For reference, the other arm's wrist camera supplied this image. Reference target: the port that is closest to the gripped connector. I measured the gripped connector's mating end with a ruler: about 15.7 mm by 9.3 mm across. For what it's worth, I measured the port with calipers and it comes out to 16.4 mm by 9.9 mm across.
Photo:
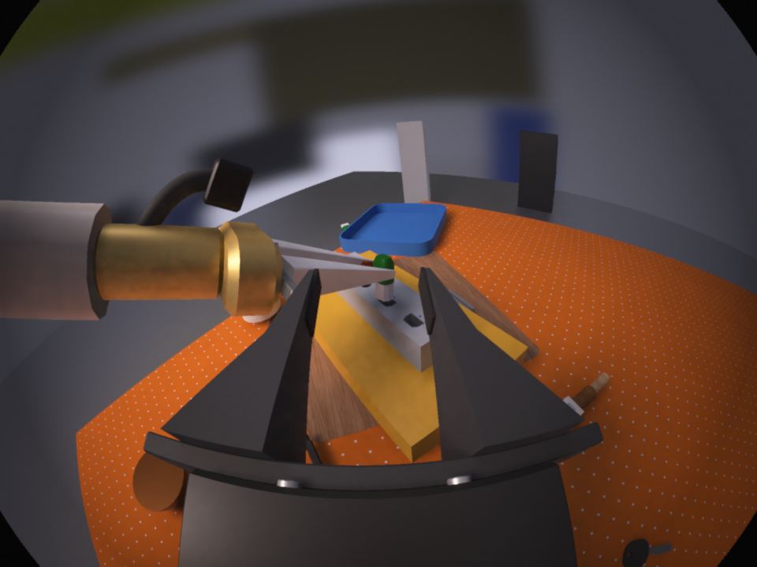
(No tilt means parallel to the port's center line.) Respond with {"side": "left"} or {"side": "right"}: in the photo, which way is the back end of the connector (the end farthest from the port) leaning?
{"side": "right"}
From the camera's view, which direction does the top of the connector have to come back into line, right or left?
Left
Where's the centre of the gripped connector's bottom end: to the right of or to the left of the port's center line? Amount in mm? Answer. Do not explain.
2.9 mm left
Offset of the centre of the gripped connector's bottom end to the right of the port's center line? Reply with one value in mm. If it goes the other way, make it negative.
-2.9
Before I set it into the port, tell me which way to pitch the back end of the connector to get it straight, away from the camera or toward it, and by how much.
Toward the camera by 8.1°
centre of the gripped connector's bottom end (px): (383, 297)
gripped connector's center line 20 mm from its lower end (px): (383, 276)
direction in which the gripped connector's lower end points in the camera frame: [0.00, 0.91, 0.42]
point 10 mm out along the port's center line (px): (385, 291)
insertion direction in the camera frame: [0.12, 0.83, 0.55]
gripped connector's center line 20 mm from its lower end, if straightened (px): (380, 278)
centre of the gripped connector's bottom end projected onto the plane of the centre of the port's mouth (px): (383, 300)
